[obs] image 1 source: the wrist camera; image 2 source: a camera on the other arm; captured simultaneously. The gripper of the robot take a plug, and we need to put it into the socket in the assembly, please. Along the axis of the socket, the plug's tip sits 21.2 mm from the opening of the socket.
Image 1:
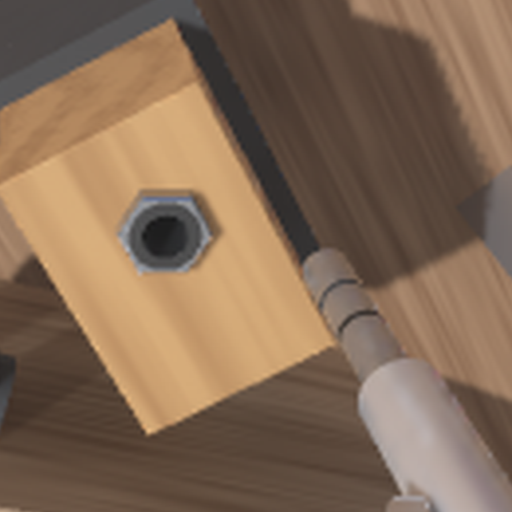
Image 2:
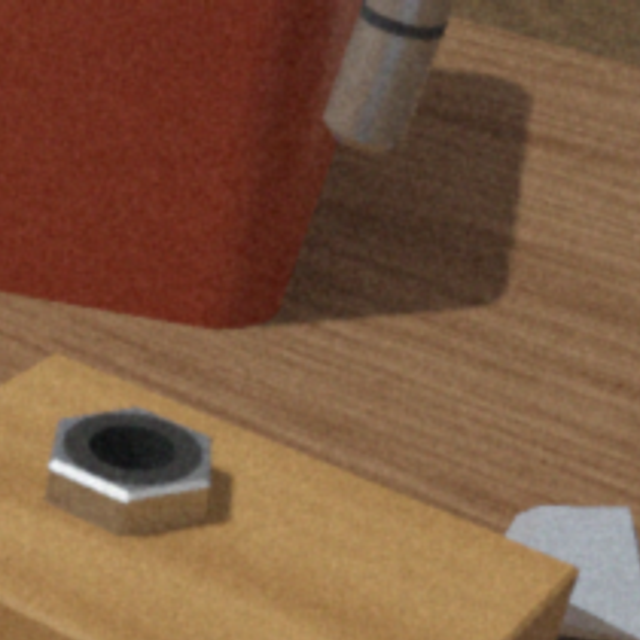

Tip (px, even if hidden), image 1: (323, 265)
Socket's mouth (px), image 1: (165, 237)
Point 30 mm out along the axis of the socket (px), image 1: (188, 330)
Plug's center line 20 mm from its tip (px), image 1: (371, 347)
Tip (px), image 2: (359, 138)
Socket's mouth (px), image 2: (132, 448)
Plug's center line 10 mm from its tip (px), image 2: (406, 8)
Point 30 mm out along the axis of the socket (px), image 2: (189, 69)
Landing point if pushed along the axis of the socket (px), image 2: (306, 383)
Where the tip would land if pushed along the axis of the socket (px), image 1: (293, 205)
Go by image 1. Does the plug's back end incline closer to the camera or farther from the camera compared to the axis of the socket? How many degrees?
7 degrees farther
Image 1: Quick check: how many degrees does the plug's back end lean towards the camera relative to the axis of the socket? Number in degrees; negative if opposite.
-7
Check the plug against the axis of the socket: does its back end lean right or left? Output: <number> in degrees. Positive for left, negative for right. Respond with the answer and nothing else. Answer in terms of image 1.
-3
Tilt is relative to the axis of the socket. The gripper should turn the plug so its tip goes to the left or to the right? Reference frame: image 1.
So the tip goes to the right.
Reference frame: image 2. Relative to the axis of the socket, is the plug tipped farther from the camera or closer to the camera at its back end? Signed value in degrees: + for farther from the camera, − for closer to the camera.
-1
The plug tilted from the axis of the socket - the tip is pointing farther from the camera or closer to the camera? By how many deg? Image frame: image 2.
1 degree farther
